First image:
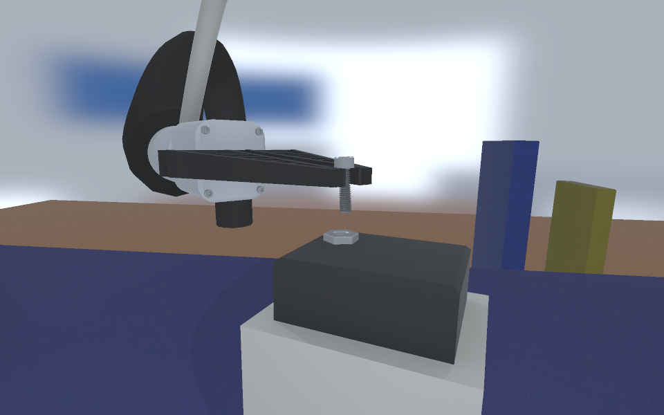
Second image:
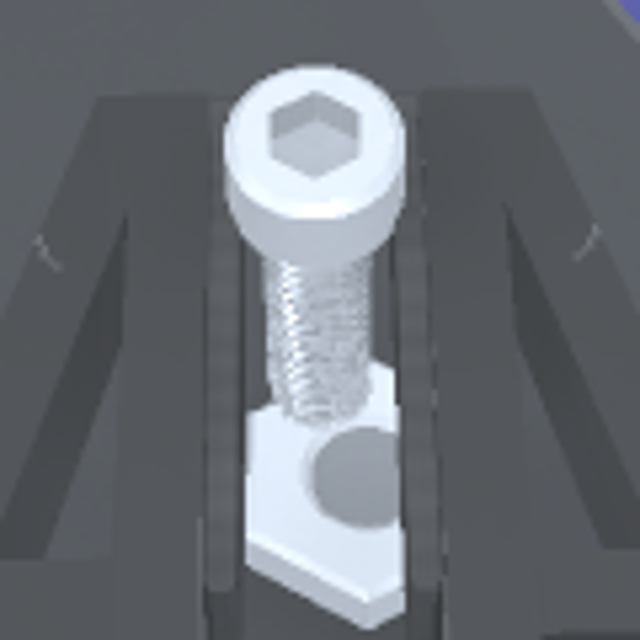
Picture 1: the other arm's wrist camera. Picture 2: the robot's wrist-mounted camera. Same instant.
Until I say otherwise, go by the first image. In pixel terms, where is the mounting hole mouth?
(341,232)

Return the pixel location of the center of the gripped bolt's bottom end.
(345,212)

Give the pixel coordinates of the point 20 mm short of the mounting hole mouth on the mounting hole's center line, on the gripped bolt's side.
(342,181)

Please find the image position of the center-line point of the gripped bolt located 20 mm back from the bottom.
(344,160)

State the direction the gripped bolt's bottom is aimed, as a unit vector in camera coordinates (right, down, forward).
[0.03, 0.99, 0.12]

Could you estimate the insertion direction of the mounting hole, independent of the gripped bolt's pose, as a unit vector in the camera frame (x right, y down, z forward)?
[-0.01, 0.98, 0.19]

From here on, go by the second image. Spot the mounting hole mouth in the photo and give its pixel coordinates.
(366,470)

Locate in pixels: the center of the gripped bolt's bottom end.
(320,384)

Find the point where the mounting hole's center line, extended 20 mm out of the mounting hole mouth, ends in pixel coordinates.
(367,228)

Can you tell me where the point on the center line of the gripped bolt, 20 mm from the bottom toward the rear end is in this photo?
(315,153)

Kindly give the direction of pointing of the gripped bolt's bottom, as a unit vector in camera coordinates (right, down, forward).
[0.02, 0.69, 0.72]

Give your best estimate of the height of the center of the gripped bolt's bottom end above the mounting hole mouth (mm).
8 mm

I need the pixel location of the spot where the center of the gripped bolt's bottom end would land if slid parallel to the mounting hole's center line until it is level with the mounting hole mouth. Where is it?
(321,475)

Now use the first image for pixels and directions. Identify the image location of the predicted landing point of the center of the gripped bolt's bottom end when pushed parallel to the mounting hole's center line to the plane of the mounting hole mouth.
(345,231)

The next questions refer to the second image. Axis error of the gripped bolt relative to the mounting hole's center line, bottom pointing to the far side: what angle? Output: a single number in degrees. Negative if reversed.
5

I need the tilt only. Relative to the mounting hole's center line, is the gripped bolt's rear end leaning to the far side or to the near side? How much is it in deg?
Near side, 5 degrees
